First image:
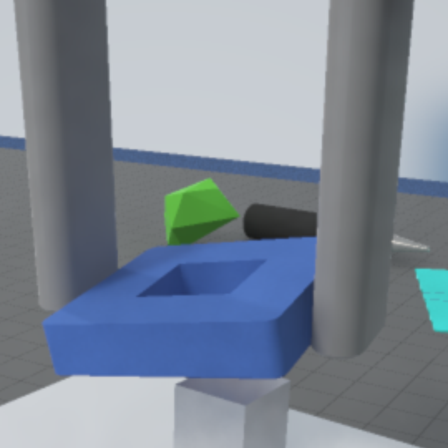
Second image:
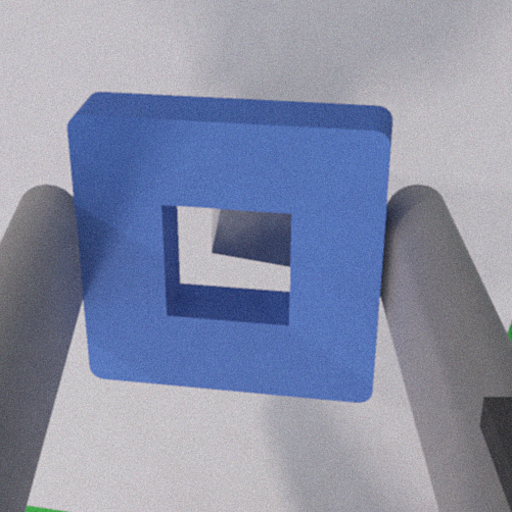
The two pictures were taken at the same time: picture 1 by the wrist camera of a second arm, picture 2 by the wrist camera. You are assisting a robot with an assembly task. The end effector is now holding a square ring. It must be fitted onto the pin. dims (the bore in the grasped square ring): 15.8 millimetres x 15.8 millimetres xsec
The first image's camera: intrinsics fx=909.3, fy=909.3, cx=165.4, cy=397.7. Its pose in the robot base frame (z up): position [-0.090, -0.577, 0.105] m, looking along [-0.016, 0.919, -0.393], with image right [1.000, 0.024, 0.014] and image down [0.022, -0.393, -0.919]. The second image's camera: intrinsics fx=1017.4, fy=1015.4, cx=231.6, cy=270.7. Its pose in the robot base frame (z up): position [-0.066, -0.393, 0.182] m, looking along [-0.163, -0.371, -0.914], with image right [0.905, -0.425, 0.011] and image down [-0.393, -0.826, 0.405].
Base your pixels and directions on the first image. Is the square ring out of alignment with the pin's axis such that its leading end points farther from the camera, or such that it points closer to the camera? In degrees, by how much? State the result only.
farther, 1.5°
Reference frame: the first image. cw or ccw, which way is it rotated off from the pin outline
ccw
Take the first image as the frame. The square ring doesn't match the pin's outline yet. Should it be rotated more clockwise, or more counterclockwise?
It should be rotated more clockwise.
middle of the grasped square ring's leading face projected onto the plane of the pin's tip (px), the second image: (236, 213)
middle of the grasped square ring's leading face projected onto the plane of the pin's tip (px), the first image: (210, 376)
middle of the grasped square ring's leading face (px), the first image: (212, 328)
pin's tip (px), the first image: (233, 382)
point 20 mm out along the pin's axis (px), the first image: (238, 260)
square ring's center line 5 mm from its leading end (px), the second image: (231, 253)
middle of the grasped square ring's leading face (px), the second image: (237, 235)
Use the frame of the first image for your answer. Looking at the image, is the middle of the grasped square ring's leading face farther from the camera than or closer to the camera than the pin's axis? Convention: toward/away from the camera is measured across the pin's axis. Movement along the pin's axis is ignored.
farther
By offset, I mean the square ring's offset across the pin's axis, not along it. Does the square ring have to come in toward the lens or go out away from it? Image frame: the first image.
in
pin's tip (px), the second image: (267, 218)
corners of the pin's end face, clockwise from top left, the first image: (174, 384), (222, 361), (290, 380), (245, 405)
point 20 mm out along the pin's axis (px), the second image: (274, 277)
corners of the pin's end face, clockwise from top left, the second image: (229, 163), (325, 181), (304, 269), (211, 253)
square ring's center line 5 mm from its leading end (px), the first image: (206, 298)
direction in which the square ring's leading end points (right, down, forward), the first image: [0.19, 0.90, 0.40]
